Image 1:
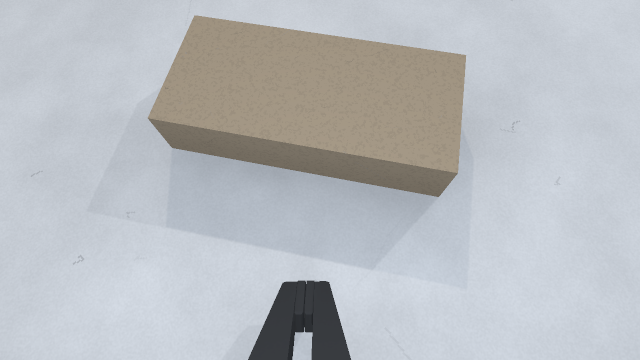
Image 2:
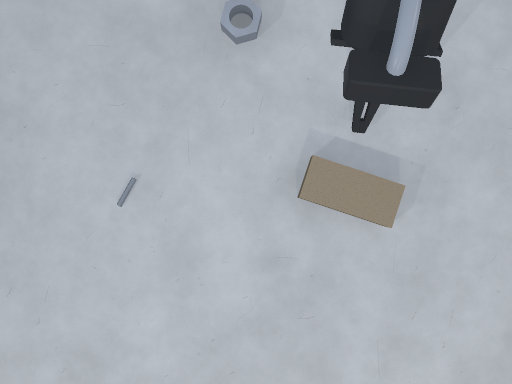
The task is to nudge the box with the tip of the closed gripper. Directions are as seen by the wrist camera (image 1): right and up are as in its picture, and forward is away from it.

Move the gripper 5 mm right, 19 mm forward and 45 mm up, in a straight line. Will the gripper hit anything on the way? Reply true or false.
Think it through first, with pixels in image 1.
Path of the gripper's tip: [306, 288] to [321, 143]
Height above the table: 8 mm to 8 mm
After 37 mm, a finger hits the box at [336, 166].
Answer: true

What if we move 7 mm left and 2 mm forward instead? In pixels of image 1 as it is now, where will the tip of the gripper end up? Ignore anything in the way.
[283, 287]
